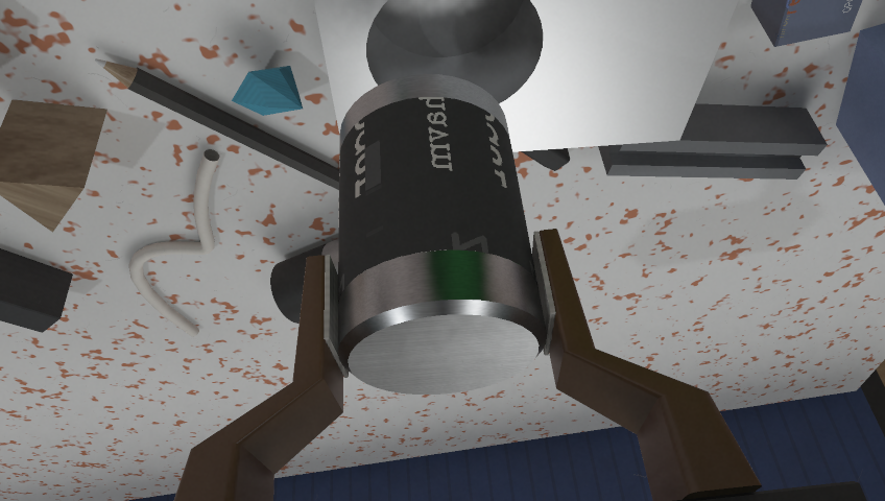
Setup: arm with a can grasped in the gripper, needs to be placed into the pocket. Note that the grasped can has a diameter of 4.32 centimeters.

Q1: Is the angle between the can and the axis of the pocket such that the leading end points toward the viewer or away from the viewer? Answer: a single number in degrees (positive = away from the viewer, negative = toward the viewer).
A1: -1
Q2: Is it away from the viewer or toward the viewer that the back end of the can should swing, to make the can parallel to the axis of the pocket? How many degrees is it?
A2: Toward, 1°
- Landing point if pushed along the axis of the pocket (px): [416, 55]
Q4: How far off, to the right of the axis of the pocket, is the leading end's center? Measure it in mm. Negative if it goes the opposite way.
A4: -11.2
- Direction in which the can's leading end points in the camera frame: [-0.08, -0.83, 0.55]
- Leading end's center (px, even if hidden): [423, 133]
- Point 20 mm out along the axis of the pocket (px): [462, 100]
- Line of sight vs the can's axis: 46°
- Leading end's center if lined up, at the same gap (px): [466, 129]
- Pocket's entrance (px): [455, 52]
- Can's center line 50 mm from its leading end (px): [438, 302]
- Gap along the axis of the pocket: 31.0 mm
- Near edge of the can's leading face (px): [414, 75]
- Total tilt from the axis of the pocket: 1°
